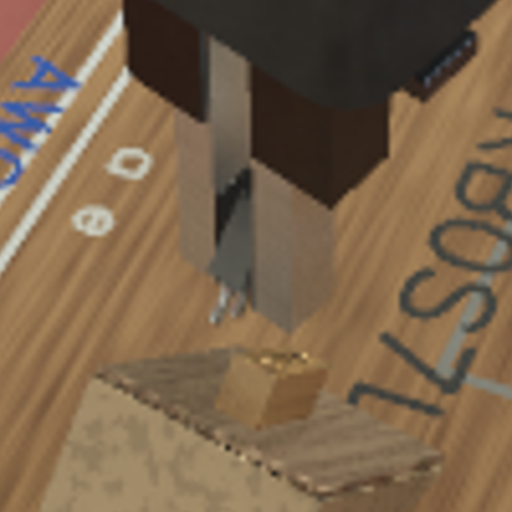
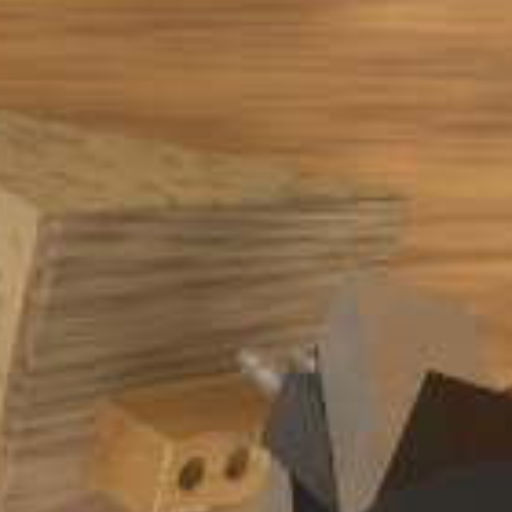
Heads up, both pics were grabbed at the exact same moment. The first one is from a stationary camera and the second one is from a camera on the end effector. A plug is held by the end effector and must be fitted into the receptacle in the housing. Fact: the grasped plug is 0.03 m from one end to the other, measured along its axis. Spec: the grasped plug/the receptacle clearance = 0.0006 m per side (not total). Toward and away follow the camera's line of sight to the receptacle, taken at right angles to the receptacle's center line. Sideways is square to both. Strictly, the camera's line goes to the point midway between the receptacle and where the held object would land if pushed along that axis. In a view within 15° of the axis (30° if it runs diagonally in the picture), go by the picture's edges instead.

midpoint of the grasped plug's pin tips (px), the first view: (236,315)
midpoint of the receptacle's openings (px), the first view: (284,359)
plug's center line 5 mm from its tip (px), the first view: (244,295)
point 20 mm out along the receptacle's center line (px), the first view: (318,273)
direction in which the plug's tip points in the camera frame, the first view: [-0.37, 0.87, 0.34]
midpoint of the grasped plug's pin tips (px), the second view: (299,357)
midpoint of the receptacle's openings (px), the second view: (240,464)
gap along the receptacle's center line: 3.0 mm
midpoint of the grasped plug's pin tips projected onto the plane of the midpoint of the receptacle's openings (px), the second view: (281,347)
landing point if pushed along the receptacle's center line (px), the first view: (231,327)
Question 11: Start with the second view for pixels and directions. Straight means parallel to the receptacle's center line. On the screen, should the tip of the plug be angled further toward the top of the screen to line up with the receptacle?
No
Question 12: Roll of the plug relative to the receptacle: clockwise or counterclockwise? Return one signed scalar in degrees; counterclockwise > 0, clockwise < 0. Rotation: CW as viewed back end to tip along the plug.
-3
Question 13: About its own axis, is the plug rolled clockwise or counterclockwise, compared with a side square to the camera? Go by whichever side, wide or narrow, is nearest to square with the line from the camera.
counterclockwise
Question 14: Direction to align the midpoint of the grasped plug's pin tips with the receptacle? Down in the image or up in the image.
down
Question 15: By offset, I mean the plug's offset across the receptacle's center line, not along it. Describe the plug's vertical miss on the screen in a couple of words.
Too far up
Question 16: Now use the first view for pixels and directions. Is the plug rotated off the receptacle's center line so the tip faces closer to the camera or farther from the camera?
farther
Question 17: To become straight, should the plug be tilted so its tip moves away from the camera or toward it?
It should be tilted so its tip moves toward the camera.
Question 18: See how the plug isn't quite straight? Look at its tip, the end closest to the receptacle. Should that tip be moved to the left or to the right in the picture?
Right
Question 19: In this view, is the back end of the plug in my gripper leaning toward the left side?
No
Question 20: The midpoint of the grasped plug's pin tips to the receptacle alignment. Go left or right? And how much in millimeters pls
right, 13.0 mm
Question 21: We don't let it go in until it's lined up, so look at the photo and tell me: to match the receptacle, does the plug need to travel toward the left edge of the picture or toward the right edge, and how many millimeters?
Toward the right edge, 13.0 mm
